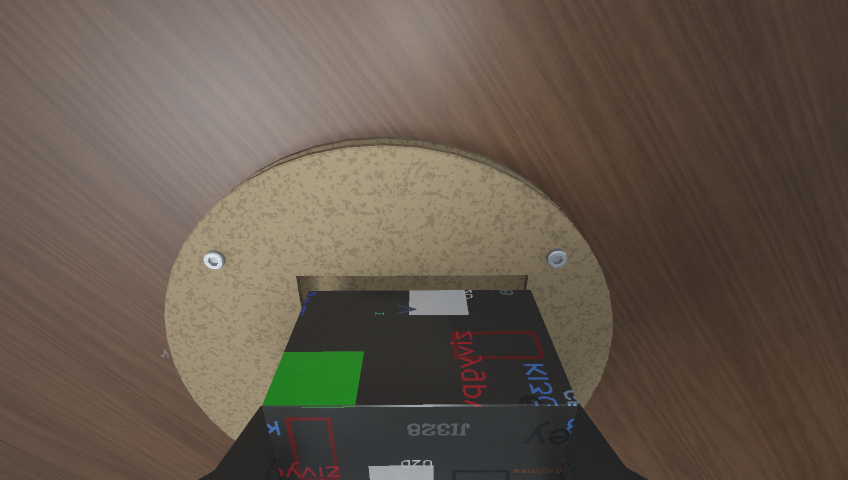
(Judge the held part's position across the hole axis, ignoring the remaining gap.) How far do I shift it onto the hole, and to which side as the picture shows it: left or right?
1.9 mm to the left

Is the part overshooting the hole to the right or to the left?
right
